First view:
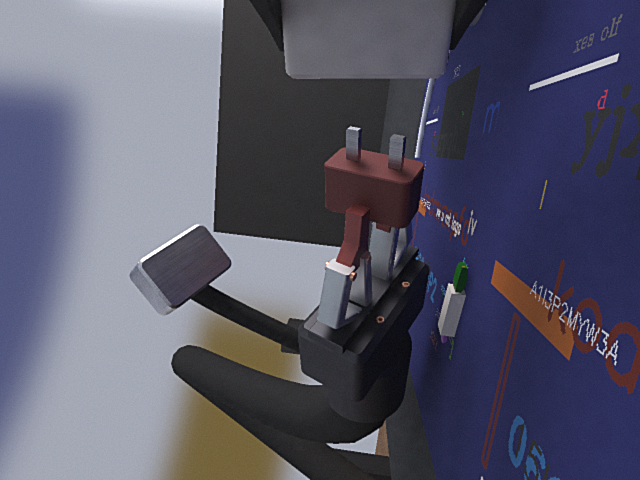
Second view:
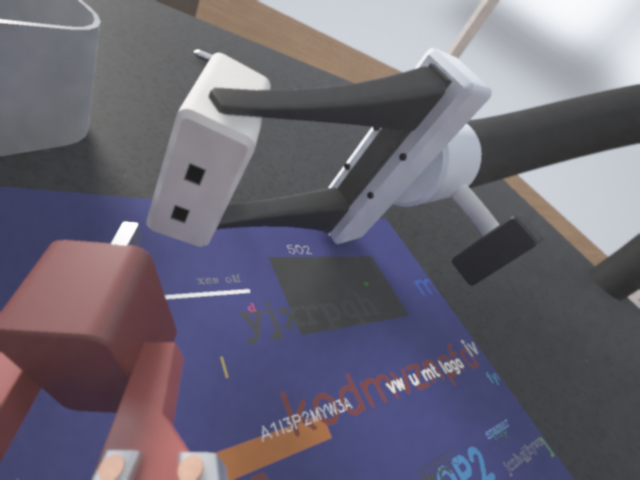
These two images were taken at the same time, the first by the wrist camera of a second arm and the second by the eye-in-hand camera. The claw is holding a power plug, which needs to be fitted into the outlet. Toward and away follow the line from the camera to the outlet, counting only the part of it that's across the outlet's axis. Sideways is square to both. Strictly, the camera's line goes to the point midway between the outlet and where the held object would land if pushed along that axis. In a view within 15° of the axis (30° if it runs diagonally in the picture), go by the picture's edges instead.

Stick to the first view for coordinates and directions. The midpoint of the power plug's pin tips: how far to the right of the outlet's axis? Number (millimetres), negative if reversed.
3.1
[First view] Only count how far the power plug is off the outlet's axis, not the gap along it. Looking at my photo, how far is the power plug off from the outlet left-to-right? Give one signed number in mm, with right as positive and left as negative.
+3.1 mm
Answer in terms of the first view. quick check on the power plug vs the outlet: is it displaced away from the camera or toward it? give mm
away from the camera, 5.5 mm
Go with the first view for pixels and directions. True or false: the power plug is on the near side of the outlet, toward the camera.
False
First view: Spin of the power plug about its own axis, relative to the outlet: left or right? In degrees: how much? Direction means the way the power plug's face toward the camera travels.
Left, 23 degrees
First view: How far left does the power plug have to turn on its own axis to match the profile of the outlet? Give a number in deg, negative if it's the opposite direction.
-23
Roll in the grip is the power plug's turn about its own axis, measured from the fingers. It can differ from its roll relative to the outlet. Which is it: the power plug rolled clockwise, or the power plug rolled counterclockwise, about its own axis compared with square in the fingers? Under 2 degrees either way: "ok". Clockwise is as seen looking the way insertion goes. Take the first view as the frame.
Clockwise
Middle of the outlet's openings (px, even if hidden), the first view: [371, 69]
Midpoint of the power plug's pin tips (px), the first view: [375, 132]
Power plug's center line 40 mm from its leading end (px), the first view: [371, 205]
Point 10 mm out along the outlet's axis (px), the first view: [370, 93]
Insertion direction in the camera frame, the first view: [-0.03, -0.79, -0.61]
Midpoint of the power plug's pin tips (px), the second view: [142, 253]
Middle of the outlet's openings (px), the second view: [187, 195]
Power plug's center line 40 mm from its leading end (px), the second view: [85, 375]
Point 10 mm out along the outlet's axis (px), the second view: [179, 213]
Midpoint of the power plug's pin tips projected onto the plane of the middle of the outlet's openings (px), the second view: [170, 195]
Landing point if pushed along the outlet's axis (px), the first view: [379, 65]
